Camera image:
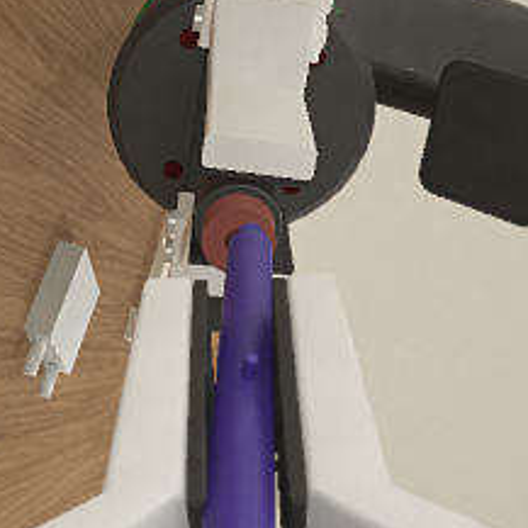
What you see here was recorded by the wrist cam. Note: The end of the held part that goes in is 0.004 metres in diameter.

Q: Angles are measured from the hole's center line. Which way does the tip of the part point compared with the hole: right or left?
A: Right
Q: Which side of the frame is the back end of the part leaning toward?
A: Left
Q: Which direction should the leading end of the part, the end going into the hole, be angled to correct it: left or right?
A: left
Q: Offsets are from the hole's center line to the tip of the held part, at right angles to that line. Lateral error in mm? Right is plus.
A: 2 mm
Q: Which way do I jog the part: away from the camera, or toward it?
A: away
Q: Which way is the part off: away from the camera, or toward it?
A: toward
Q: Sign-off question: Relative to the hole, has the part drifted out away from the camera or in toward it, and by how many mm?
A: In toward the camera, 5 mm
